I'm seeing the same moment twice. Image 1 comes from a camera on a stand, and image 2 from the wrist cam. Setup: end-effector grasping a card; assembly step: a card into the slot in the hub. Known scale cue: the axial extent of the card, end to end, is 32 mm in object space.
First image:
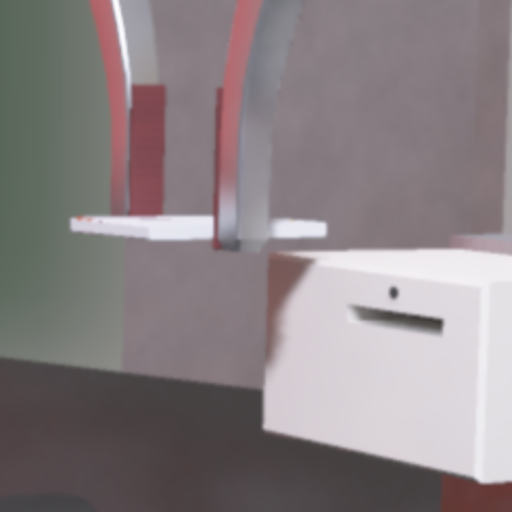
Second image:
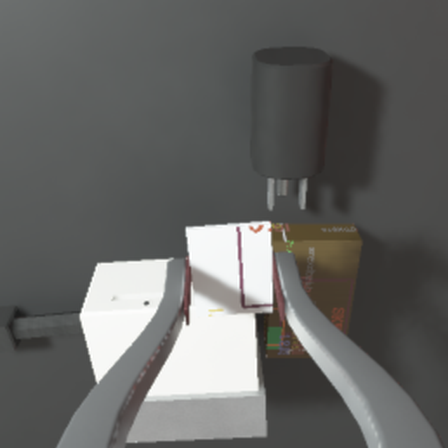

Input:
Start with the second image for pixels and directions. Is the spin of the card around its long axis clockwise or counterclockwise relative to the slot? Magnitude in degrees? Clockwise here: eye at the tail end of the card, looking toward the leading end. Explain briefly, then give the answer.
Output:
Across its leading end, its midline runs from x=196, y=315 to x=272, y=310
Matched to the slot, that would run from x=196, y=314 to x=272, y=310
So it's rolled about 1° counterclockwise
Answer: Counterclockwise, 1°
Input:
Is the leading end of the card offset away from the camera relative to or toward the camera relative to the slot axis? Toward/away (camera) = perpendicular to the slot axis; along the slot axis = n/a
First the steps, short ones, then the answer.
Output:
The second image: leading end at x=234, y=312, slot at x=147, y=295
The first image: leading end at x=283, y=225, slot at x=394, y=320
Let g be the gap along the axis, d the offset away from the second image's camera, and s the offset to the right in the second image
s ≈ 27.4 mm
In the second image it looks -10.3 mm out along the axis: 0.79 g + 0.61 d - 0.06 s = -10.3
In the first image it looks -15.8 mm across the axis (down is positive): 1.0 d - 0.01 s = -15.8
Solving: g = 1.0 mm, d = -15.5 mm
Answer: Toward
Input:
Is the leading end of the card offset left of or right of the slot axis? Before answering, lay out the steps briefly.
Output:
Leading end at x=234, y=312, slot at x=147, y=295
Gap along the axis ≈ 1.1 mm
Pushed straight in, it lands at x=234, y=315
Its miss has a component of 83.6 px right
Scale that way ≈ 3.05 px/mm
Offset = 83.6 / 3.05 = 27.4 mm
Answer: Right
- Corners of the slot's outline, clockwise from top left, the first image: x=347, y=303, x=443, y=318, x=443, y=337, x=346, y=321
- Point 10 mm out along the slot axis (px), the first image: x=340, y=322
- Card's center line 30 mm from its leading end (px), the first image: x=120, y=228
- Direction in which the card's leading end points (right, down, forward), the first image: [0.78, -0.05, 0.62]
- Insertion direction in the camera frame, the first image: [0.78, -0.04, 0.62]
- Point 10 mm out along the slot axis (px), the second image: x=143, y=272
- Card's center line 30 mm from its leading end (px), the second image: x=228, y=231
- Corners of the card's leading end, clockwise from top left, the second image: x=196, y=313, x=272, y=307, x=272, y=312, x=196, y=317
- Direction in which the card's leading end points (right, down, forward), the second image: [0.08, 0.88, 0.47]
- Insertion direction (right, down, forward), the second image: [0.08, 0.88, 0.47]
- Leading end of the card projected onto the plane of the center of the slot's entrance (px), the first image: x=289, y=225
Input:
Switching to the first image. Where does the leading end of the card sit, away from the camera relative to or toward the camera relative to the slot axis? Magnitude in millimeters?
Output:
Away, 27.7 mm
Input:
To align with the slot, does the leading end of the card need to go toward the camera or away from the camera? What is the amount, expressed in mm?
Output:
Toward, 27.7 mm
